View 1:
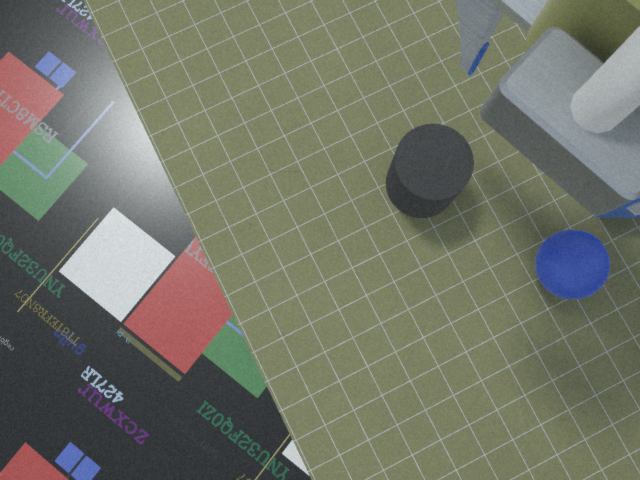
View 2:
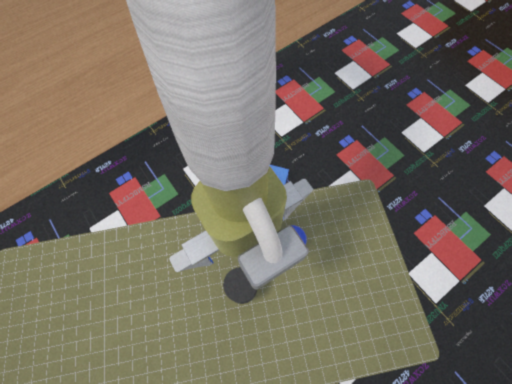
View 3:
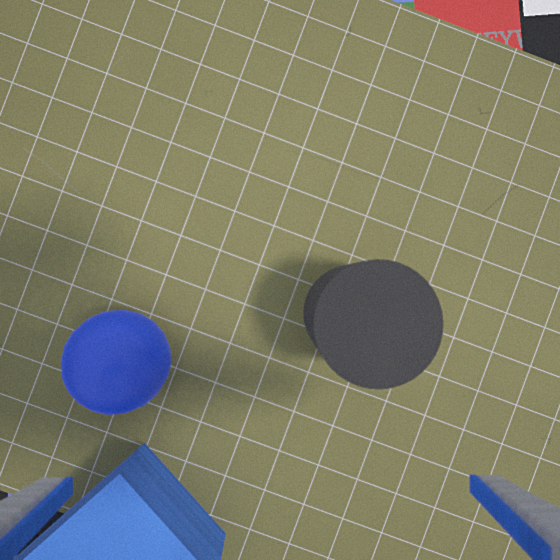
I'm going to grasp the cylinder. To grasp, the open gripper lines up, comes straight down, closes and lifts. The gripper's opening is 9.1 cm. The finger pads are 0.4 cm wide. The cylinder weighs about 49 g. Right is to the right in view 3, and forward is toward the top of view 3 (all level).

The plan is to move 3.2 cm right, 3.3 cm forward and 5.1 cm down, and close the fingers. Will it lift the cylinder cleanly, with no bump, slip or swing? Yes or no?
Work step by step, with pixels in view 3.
Open fingertips: (235, 318) and (489, 318)
Their height above the table: 2.3 cm
Way in: clear.
The fingers overlap it by 2.0 cm from their tips.
Width at the pads: 3.9 cm
Once gripped, the pads press on it head-on.
Weight: about 49 g
Center of mass: (363, 317), 0.0 cm horizontally from the middle of where it's gripped
The pads can hold that.
Answer: Yes
